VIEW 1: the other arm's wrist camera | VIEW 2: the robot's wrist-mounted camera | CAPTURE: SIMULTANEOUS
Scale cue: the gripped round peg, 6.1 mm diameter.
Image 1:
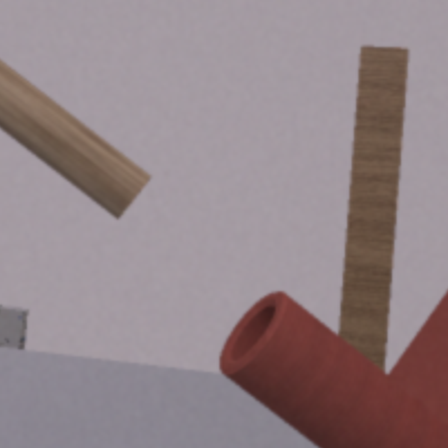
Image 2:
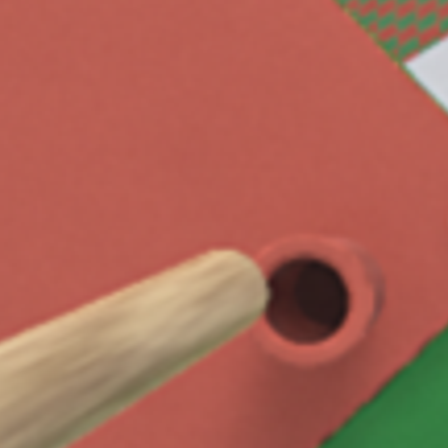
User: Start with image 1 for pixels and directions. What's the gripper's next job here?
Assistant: Swing the gripped round peg's back end 11° toward the viewer, pivoting on its leading end. Shift the gripped round peg 4 mm toward the bottom of the picture and 2 mm toward the viewer. Then push it straight in.
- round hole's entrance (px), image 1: x=250, y=330
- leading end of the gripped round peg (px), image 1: x=134, y=198
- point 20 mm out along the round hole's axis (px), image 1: x=109, y=220
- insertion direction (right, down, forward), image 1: [0.77, 0.61, 0.15]
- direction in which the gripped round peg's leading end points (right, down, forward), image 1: [0.79, 0.61, -0.04]
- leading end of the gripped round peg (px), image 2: x=225, y=291
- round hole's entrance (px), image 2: x=305, y=301
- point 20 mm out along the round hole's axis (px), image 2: x=280, y=312
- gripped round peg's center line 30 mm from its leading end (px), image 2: x=63, y=379
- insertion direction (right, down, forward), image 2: [0.01, 0.15, 0.99]
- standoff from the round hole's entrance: 19 mm
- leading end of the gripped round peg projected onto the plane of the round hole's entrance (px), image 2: x=257, y=284
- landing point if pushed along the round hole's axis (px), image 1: x=265, y=300
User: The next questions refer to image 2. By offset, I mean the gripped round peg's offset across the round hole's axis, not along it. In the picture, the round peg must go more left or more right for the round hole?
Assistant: More right
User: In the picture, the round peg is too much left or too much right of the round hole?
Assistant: Too much left
